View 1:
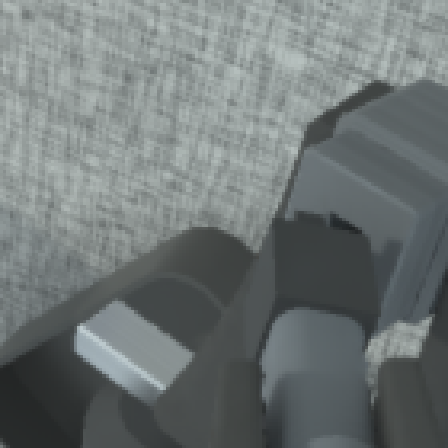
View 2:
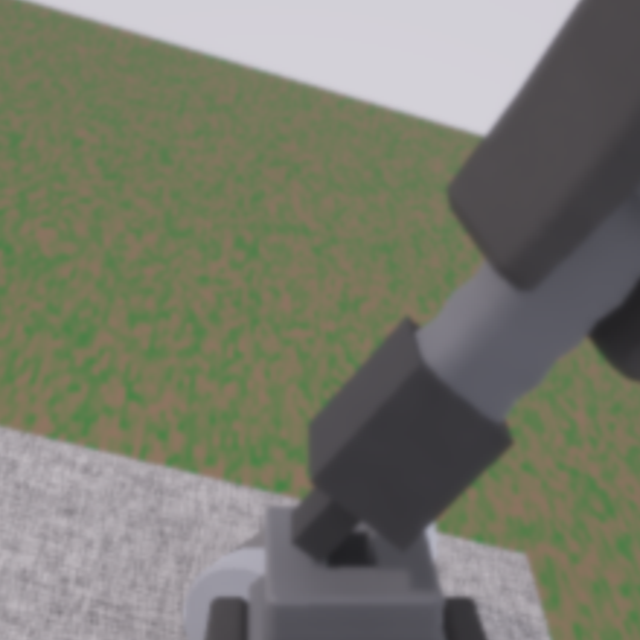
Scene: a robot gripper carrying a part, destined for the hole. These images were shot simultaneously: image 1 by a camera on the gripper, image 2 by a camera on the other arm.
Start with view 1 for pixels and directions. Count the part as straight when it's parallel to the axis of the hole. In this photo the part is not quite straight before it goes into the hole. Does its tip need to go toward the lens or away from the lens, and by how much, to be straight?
Toward the lens, 24°
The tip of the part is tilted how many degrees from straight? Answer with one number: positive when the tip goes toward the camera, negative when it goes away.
-24°
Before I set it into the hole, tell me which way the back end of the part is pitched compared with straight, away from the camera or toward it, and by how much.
Toward the camera by 24°
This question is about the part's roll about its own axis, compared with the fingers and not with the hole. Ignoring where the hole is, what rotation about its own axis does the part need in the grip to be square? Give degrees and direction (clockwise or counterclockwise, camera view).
15° counterclockwise
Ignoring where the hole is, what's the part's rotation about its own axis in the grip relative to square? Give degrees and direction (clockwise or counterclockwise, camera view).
15° clockwise
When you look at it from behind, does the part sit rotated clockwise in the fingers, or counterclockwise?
clockwise
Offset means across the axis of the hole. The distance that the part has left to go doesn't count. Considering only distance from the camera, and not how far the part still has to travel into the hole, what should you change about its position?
Move it closer to the camera
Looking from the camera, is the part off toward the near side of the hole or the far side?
Far side
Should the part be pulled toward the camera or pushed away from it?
pulled
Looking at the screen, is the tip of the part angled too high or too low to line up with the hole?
Too high
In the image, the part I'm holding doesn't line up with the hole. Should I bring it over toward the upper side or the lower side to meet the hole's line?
lower
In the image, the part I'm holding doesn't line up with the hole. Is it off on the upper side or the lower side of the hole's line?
upper
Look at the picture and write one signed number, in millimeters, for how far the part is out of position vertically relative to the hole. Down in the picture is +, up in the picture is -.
-3 mm
